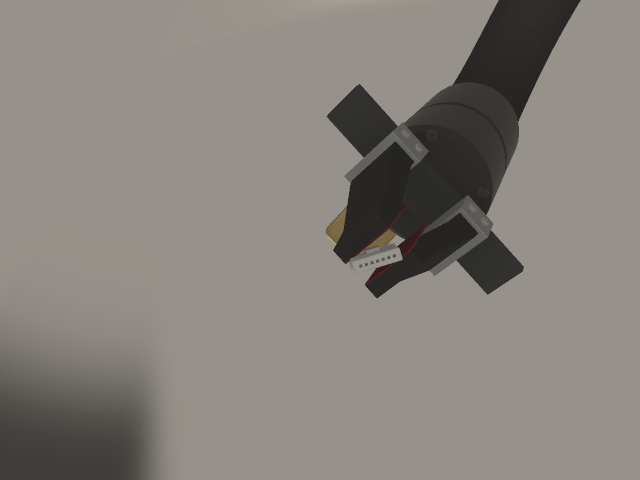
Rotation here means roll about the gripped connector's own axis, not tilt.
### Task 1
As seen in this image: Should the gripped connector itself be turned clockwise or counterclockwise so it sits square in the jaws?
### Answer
Counterclockwise

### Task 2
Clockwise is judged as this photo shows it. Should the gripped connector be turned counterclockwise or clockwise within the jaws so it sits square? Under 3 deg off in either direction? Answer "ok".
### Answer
Counterclockwise

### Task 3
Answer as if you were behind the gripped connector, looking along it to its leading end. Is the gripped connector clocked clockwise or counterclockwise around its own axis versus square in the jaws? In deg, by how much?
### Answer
Counterclockwise, 25 deg

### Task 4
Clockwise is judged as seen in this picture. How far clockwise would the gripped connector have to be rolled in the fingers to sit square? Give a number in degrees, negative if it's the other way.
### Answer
-25
